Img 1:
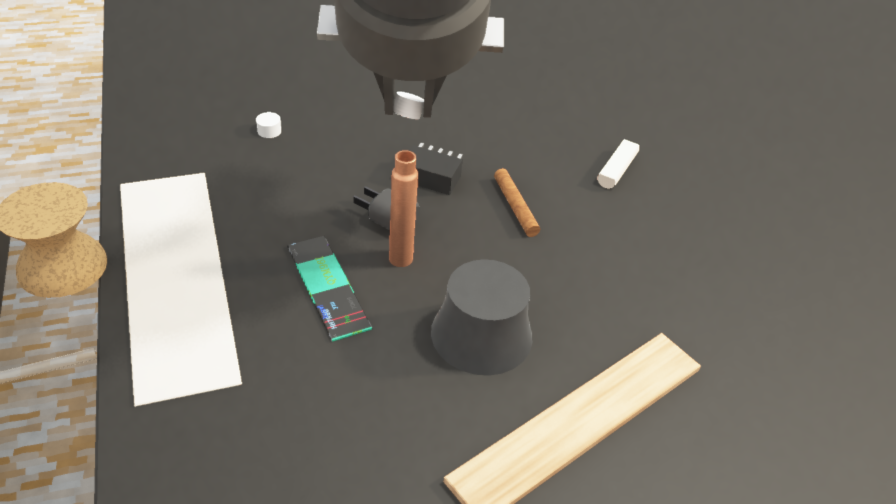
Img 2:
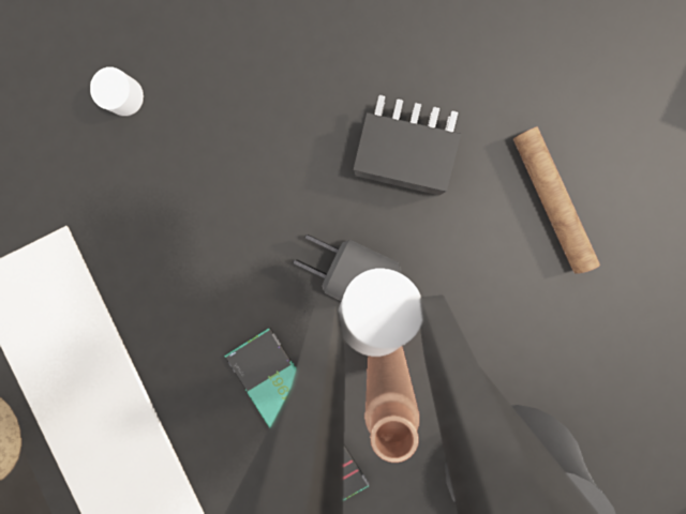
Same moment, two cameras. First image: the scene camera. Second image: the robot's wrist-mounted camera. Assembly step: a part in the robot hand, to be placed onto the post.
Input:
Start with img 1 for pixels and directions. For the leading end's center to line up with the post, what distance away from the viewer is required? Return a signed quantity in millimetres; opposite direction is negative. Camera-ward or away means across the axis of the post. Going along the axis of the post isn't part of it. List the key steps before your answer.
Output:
Img 1: leading end at (405, 114), post at (405, 156)
Img 2: leading end at (374, 319), post at (394, 439)
Let g be the gap along the axis, d the offset away from img 1's camera, and s the offset to the right in img 1
s ≈ -1.1 mm
In img 1 it looks 26.6 mm out along the axis: 0.79 g + 0.61 d = 26.6
In img 2 it looks -28.0 mm out along the axis: 0.45 g - 0.89 d - 0.03 s = -28.0
Solving: g = 6.7 mm, d = 34.9 mm
Final answer: -34.9
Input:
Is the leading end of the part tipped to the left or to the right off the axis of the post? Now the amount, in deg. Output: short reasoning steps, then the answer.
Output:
Leading end at (405, 114)
10 mm back along its center line: (410, 99)
If it were straight, that would be at (406, 101)
The difference has a component of 3.7 px to the right
At about 1.59 px/mm, that's 3.7 / 1.59 = 2.3 mm
Its rear end leans asin(2.3 / 10) = 13° that way, so its leading end points to the left
Final answer: left, 13 degrees
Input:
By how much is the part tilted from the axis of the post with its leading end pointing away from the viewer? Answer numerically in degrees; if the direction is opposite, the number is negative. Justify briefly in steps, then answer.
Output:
Leading end at (405, 114)
10 mm back along its center line: (410, 99)
If it were straight, that would be at (406, 101)
The difference has a component of 3.5 px away from the viewer
At about 0.89 px/mm, that's 3.5 / 0.89 = 3.9 mm
Its rear end leans asin(3.9 / 10) = 23° that way, so its leading end points toward the viewer
Final answer: -23
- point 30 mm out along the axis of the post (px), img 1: (407, 115)
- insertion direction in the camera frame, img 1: [-0.07, 0.71, 0.70]
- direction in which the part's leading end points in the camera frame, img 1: [-0.30, 0.90, 0.33]
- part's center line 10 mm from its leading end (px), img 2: (382, 309)
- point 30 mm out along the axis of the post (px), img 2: (401, 512)
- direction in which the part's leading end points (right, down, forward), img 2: [-0.12, 0.36, 0.92]
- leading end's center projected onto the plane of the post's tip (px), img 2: (374, 314)
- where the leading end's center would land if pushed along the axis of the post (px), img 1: (405, 123)
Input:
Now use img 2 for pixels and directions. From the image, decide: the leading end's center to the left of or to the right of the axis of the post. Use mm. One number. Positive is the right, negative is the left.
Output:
-3.0
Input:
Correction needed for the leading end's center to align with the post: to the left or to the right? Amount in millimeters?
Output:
right, 3.0 mm
